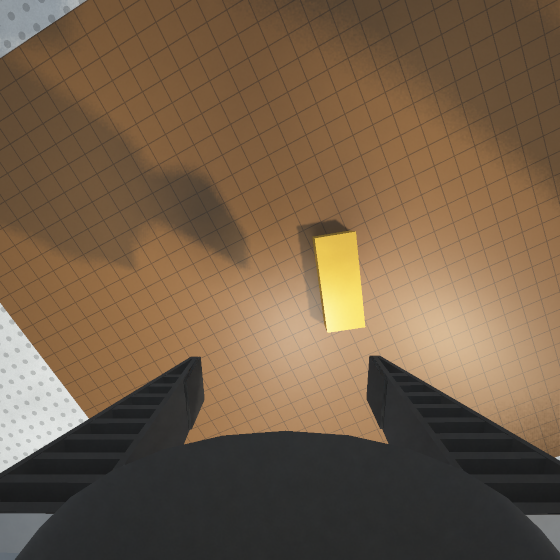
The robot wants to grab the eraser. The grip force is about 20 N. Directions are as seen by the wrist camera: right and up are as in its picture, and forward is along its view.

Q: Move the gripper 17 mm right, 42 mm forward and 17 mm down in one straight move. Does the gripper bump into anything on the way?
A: No.
